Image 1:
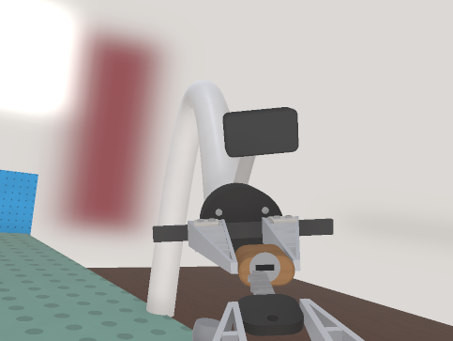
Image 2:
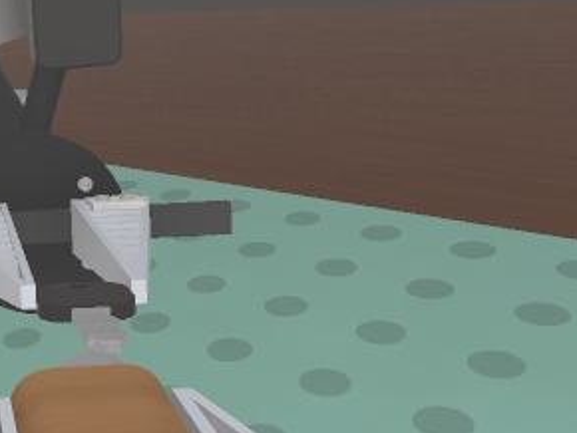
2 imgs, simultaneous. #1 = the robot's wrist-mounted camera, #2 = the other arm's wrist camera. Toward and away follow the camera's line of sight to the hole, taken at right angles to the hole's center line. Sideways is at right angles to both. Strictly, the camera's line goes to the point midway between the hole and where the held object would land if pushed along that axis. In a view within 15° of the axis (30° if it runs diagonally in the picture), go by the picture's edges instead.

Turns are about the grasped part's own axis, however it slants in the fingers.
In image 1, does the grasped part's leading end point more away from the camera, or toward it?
Away
